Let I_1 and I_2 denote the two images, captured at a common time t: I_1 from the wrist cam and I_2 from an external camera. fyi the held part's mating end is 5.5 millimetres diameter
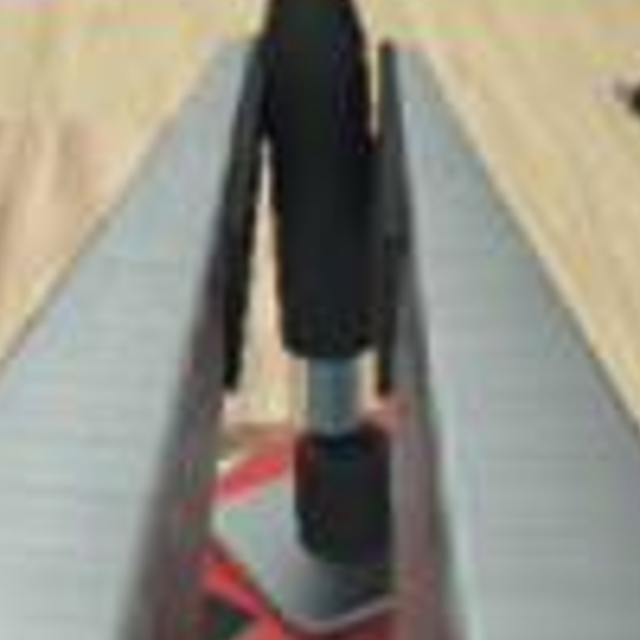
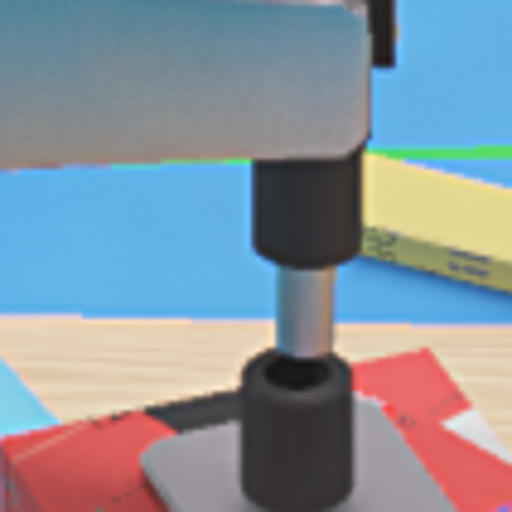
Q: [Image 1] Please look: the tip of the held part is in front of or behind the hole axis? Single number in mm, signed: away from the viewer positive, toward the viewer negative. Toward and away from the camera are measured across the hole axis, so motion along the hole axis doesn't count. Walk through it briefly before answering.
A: Image 1: lower end at [336, 425], hole at [346, 442]
Image 2: lower end at [304, 350], hole at [297, 372]
Let g be the gap along the axis, d the offset away from image 1's camera, and s the offset to the right in image 1
s ≈ -1.0 mm
In image 1 it looks 1.8 mm out along the axis: 0.81 g + 0.59 d = 1.8
In image 2 it looks 0.7 mm across the axis (right is positive): 0.98 d - 0.18 s = 0.7
Solving: g = 1.8 mm, d = 0.5 mm
So: 0.5

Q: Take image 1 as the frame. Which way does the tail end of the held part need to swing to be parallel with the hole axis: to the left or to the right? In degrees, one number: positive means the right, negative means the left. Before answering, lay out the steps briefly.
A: Lower end at [336, 425]
30 mm back along its center line: [320, 164]
If it were straight, that would be at [335, 166]
The difference has a component of 15.0 px to the left
At about 10.69 px/mm, that's 15.0 / 10.69 = 1.4 mm
Its tail end leans asin(1.4 / 30) = 3° that way, so its lower end points to the right
So: 3

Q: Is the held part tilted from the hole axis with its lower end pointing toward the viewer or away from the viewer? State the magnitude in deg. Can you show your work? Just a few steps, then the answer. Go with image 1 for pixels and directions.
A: Lower end at [336, 425]
30 mm back along its center line: [320, 164]
If it were straight, that would be at [335, 166]
The difference has a component of 1.5 px away from the viewer
At about 4.77 px/mm, that's 1.5 / 4.77 = 0.3 mm
Its tail end leans asin(0.3 / 30) = 1° that way, so its lower end points toward the viewer
So: Toward, 1°

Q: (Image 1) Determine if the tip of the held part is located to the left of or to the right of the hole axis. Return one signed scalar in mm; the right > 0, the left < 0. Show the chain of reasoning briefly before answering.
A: Lower end at [336, 425], hole at [346, 442]
Gap along the axis ≈ 1.9 mm
Pushed straight in, it lands at [336, 440]
Its miss has a component of 9.8 px to the left
Scale that way ≈ 9.88 px/mm
Offset = 9.8 / 9.88 = 1.0 mm
So: -1.0
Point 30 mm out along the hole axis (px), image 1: [346, 186]
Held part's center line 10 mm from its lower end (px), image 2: [306, 252]
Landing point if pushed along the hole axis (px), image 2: [304, 367]

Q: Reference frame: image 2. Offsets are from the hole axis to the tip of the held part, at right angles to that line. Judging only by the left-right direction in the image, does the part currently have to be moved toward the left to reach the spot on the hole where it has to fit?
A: Yes

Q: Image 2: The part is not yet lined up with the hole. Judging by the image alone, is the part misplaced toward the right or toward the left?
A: Toward the right
